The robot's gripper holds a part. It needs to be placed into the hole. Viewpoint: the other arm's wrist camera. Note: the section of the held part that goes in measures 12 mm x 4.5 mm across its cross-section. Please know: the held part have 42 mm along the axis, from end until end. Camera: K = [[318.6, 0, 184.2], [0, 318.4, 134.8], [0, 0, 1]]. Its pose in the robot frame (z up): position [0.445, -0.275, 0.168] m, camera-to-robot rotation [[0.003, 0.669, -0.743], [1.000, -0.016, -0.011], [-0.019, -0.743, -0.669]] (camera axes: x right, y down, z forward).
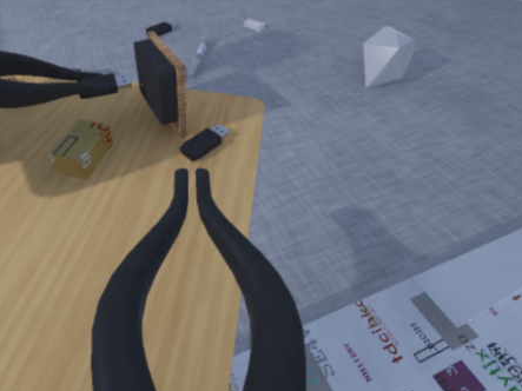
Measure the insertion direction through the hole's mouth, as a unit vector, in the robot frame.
[-0.42, 0.91, 0.00]
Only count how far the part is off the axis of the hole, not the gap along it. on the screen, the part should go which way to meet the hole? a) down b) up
a
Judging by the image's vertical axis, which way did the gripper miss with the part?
Up
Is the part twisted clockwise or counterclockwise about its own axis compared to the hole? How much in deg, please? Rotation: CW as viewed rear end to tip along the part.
Can't tell exactly from this view: somewhere between 44.0 deg clockwise and 7.0 deg clockwise. A closer look or another angle would help.
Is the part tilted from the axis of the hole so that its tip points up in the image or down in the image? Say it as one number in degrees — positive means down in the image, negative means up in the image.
3.5
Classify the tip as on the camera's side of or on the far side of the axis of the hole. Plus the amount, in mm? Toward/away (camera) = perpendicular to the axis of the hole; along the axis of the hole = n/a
Unclear from this view: somewhere between 24 mm to the camera's side and 5 mm to the camera's side. I'd look again from closer, or from another side.
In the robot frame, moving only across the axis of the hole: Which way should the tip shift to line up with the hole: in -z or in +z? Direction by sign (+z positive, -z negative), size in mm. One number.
-14
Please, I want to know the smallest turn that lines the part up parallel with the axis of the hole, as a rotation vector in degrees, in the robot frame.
[0, 0, 6]
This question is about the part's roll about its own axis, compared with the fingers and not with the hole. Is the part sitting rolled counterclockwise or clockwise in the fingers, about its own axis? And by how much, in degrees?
Hard to tell from this view: probably between 27.0 deg clockwise and 10.0 deg counterclockwise. A closer look or another angle would help.
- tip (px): [130, 80]
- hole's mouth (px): [143, 90]
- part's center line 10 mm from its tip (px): [118, 82]
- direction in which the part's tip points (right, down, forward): [0.95, -0.23, 0.23]
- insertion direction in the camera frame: [0.91, -0.29, 0.30]
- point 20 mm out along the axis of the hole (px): [121, 96]
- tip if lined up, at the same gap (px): [132, 93]
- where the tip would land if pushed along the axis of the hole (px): [142, 77]
